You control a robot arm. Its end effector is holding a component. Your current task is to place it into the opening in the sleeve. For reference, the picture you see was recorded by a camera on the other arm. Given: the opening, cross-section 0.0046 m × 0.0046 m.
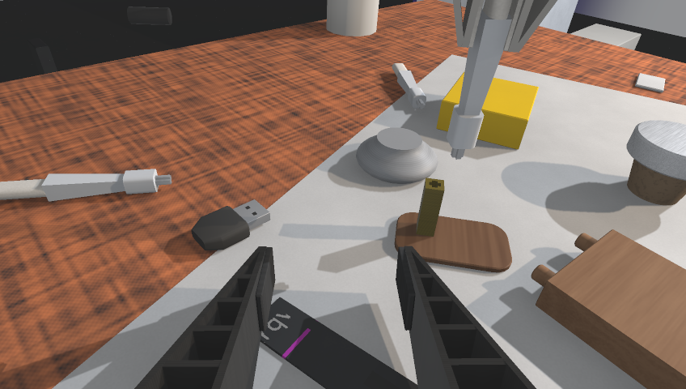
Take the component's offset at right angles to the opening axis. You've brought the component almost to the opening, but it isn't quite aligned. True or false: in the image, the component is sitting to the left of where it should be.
False
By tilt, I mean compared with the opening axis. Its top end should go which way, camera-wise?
Away from the camera.
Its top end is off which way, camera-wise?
Toward the camera.
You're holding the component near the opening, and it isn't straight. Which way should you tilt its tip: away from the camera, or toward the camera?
toward
